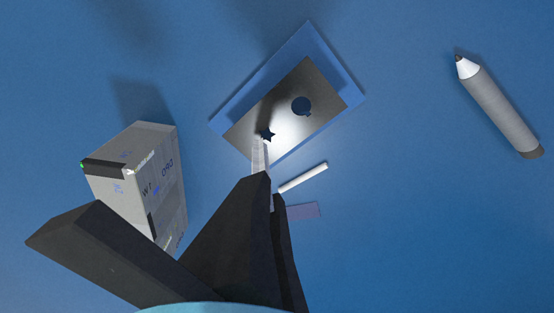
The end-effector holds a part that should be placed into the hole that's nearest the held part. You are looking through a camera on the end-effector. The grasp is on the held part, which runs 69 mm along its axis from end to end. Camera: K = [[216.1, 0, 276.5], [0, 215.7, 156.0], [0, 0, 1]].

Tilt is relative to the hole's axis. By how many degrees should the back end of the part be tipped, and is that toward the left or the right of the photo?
8°, toward the left.
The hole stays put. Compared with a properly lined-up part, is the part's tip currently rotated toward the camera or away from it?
The tip is rotated 3° away from the camera.
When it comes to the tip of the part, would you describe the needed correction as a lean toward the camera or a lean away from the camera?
Toward
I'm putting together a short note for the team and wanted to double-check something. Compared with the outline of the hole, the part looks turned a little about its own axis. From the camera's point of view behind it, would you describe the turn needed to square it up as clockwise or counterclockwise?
Counterclockwise
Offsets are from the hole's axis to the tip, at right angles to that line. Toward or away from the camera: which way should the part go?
Toward the camera
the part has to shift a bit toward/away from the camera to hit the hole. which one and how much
toward, 3.8 mm
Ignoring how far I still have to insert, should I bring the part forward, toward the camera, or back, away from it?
I should bring it forward.
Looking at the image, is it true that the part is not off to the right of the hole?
Yes
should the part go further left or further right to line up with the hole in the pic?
further right
